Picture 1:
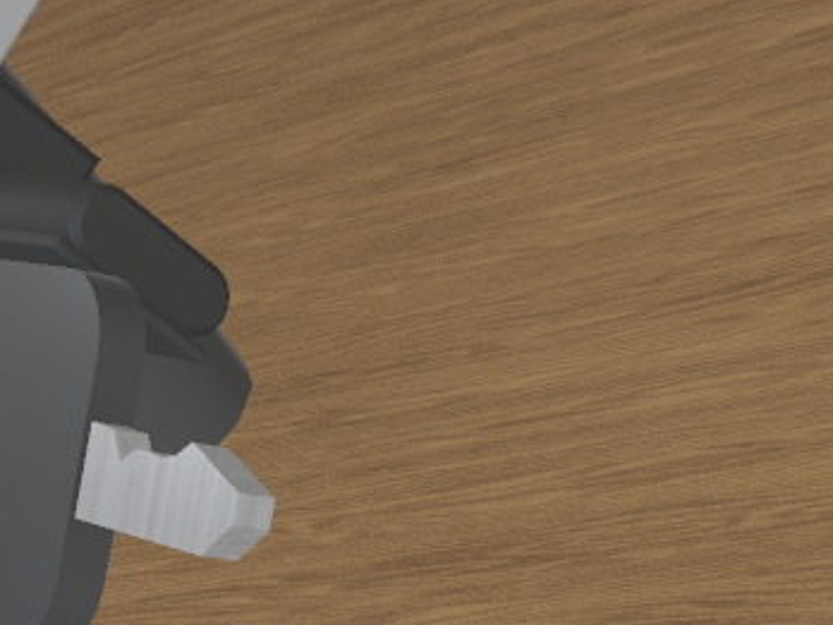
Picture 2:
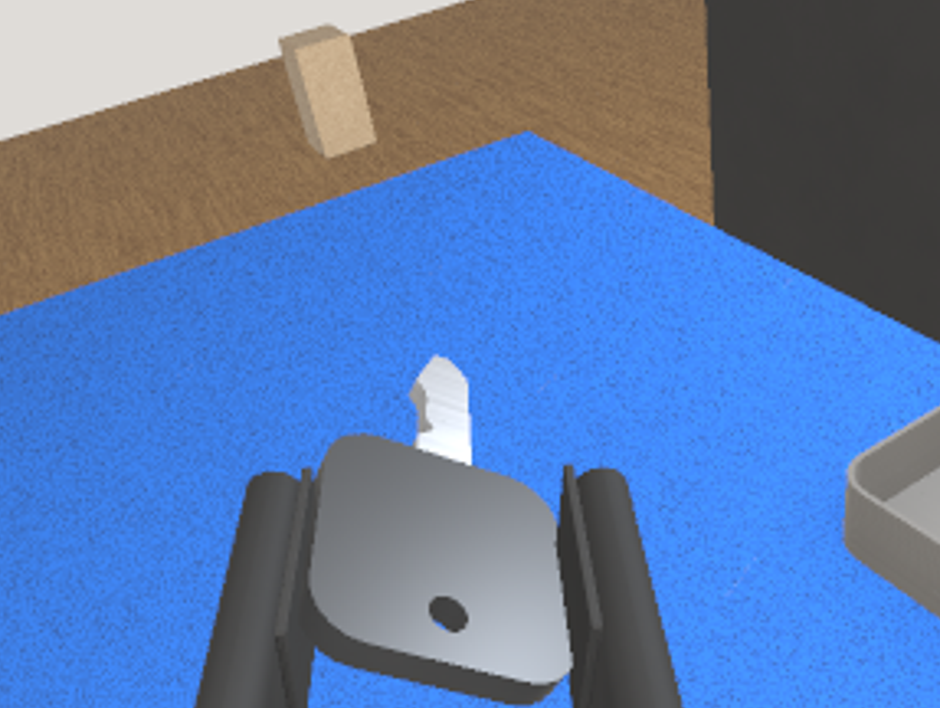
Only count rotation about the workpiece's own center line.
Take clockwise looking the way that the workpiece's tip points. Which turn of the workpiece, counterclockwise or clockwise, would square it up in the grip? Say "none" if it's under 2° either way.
Counterclockwise
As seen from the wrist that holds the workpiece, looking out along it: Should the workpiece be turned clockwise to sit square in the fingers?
No
